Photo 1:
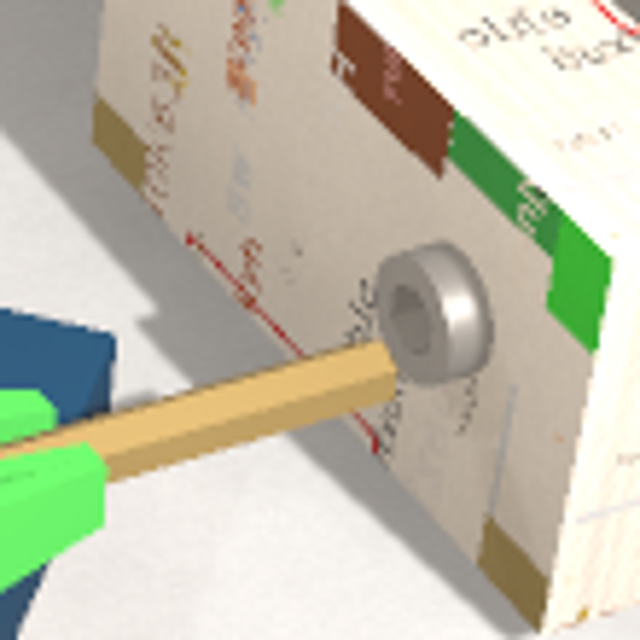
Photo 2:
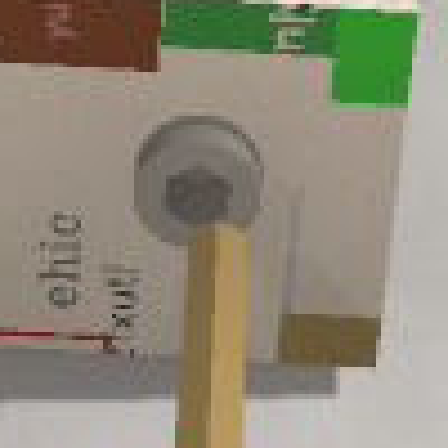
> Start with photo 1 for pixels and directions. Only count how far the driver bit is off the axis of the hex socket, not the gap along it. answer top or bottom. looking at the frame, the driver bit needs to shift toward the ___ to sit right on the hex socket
top
